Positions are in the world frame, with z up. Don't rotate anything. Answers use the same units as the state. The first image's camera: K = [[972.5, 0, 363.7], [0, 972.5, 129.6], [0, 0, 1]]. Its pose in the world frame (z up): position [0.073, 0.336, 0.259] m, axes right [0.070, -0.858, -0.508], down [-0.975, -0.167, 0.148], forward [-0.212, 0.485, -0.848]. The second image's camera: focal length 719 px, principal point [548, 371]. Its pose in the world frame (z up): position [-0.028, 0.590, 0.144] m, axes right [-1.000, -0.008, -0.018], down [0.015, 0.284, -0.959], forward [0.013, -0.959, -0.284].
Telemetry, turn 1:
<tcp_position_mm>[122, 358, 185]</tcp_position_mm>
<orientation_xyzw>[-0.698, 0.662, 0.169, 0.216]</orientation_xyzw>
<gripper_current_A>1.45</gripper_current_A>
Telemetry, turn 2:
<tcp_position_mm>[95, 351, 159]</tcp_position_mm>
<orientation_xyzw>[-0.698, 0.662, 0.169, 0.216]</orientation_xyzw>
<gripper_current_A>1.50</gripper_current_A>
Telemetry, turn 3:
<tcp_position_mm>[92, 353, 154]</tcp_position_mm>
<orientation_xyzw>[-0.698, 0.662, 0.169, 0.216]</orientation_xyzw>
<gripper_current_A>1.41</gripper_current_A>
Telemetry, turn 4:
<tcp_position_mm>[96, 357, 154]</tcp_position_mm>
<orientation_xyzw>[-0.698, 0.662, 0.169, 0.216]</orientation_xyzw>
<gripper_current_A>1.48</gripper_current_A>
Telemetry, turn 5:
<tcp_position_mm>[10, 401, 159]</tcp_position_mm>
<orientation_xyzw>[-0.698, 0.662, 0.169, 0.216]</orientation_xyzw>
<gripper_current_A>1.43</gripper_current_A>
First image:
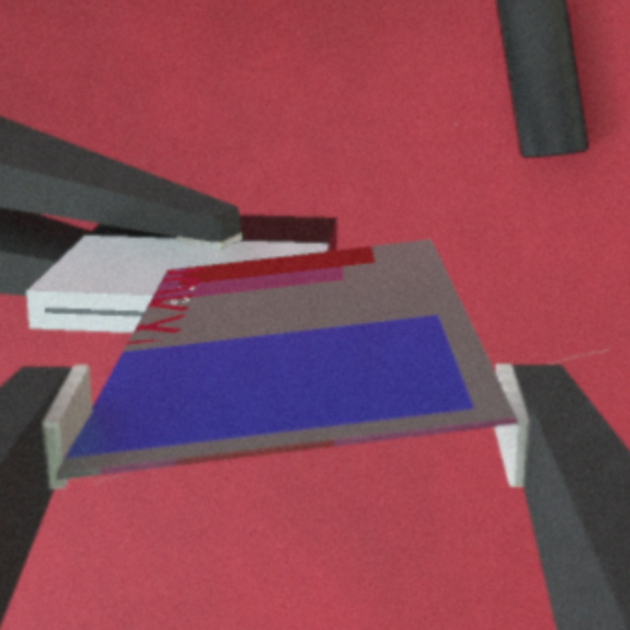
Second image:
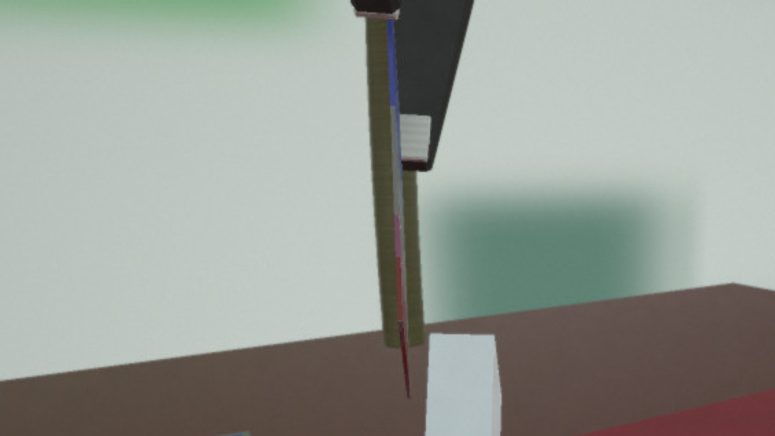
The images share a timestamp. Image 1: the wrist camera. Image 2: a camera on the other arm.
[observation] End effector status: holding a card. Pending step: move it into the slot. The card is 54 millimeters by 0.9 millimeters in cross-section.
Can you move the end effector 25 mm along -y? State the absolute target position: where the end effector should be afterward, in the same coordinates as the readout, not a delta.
[10, 376, 159]

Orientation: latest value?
[-0.698, 0.662, 0.169, 0.216]

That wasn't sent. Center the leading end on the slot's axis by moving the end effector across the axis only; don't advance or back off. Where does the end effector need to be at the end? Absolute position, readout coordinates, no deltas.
[-9, 427, 171]
